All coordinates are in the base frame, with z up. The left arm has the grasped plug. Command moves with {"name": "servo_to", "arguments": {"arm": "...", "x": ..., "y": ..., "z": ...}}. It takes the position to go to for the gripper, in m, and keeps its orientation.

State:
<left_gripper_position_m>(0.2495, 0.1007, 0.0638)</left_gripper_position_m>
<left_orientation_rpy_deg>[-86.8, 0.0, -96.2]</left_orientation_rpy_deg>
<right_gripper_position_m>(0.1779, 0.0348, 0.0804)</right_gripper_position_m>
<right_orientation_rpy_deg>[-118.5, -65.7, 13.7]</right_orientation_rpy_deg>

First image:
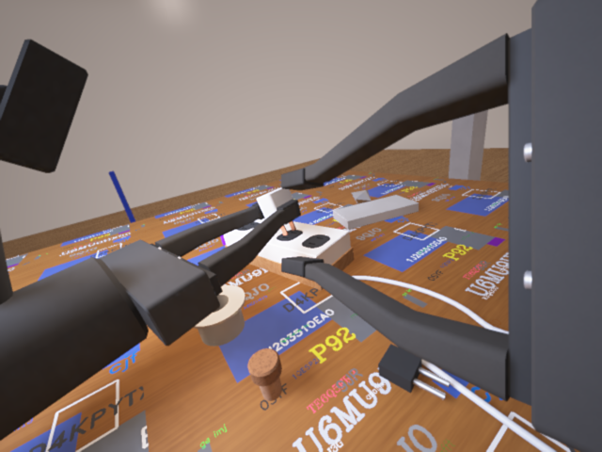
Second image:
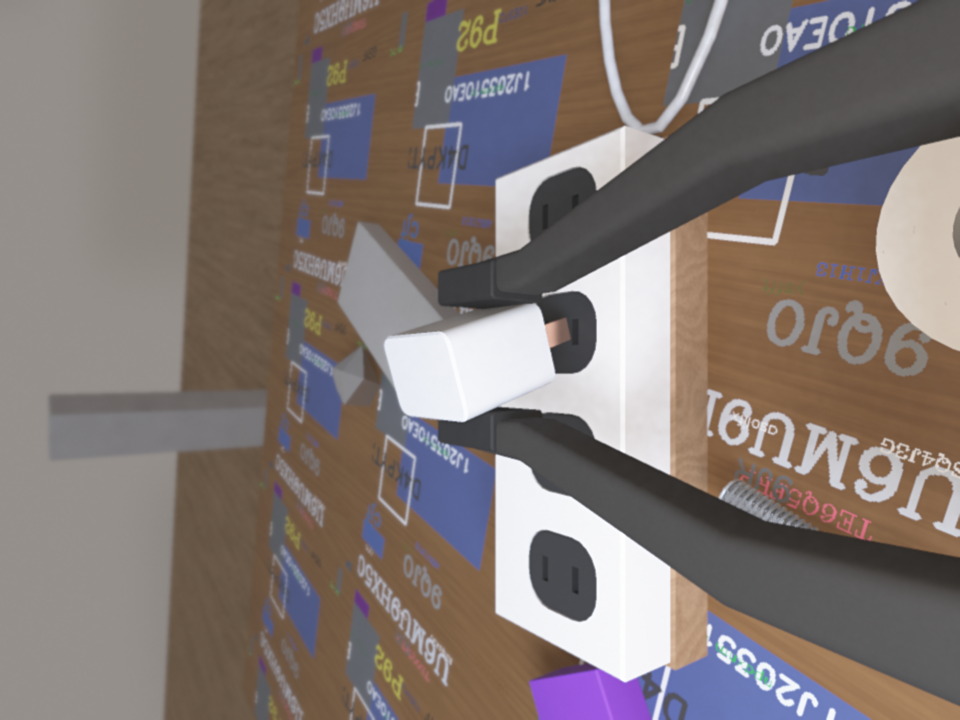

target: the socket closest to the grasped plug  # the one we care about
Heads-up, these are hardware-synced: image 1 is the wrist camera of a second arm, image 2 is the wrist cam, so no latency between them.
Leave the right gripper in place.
{"name": "servo_to", "arguments": {"arm": "right", "x": 0.1779, "y": 0.0348, "z": 0.0804}}
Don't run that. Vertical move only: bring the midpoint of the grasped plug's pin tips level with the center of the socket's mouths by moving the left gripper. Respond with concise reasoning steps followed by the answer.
Now at (0.2495, 0.1007, 0.0638)
Move by (0.0000, 0.0000, -0.0028)
x: 0.2495 + 0.0000 = 0.2495
y: 0.1007 + 0.0000 = 0.1007
z: 0.0638 - 0.0028 = 0.0610
Final answer: {"name": "servo_to", "arguments": {"arm": "left", "x": 0.2495, "y": 0.1007, "z": 0.0610}}
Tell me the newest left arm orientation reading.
[-86.8, 0.0, -96.2]
